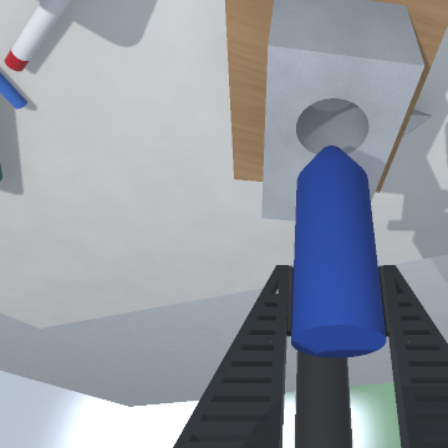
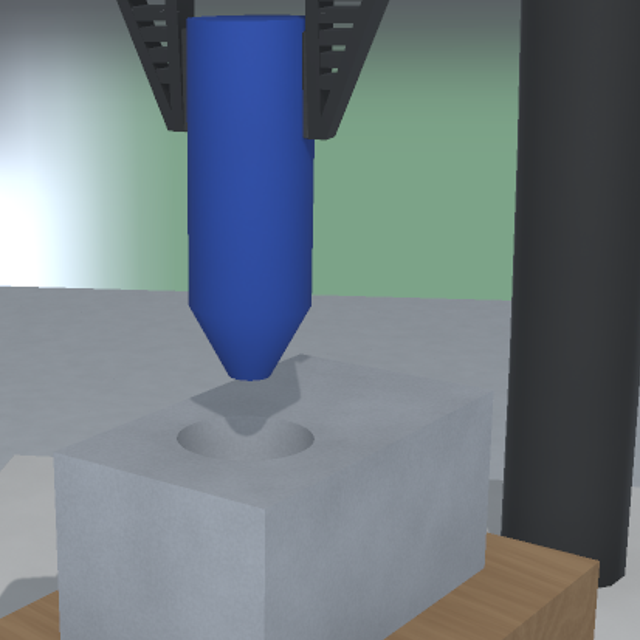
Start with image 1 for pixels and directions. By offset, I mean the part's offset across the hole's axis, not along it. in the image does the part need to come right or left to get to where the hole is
right
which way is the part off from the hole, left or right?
left
